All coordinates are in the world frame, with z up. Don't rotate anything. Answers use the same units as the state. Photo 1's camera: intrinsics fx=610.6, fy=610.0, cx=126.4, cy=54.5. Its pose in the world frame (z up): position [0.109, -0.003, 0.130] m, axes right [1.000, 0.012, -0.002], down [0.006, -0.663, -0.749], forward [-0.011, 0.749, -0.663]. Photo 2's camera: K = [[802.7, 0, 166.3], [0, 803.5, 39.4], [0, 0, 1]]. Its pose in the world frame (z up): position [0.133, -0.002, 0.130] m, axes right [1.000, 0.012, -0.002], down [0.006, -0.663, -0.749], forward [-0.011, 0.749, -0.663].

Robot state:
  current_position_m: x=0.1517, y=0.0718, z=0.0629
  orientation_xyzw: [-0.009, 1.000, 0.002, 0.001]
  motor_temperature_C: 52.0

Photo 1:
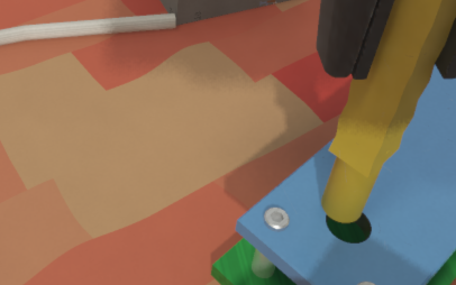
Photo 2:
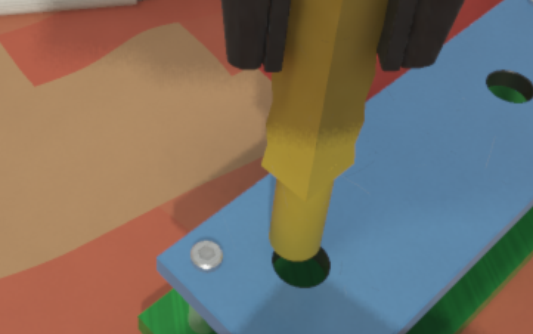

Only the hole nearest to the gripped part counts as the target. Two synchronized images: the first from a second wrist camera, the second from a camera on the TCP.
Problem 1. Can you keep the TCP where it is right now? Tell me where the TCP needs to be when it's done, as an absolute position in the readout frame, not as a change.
x=0.1517, y=0.0718, z=0.0629
